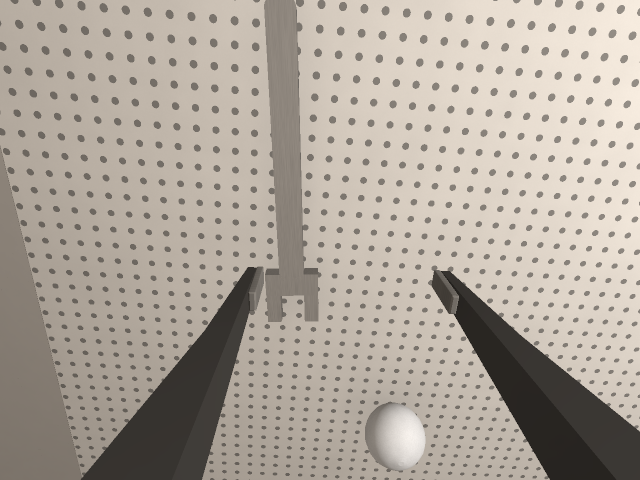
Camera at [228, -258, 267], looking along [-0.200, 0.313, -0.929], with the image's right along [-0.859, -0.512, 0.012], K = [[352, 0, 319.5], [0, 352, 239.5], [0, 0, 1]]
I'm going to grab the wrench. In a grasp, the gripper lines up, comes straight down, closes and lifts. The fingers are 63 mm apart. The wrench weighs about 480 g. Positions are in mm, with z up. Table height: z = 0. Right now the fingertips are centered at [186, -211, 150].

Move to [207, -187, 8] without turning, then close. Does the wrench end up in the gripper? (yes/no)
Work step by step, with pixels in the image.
Open fingertips: [249, 198] and [332, 200]
Their height above the table: 8 mm
Way in: clear.
The fingers overlap it by 4 mm from their tips.
Width at the pads: 19 mm
Once gripped, the pads press on it head-on.
Weight: about 480 g
Center of mass: [288, 199], 1 mm horizontally from the middle of where it's gripped
The pads can hold that.
Answer: yes
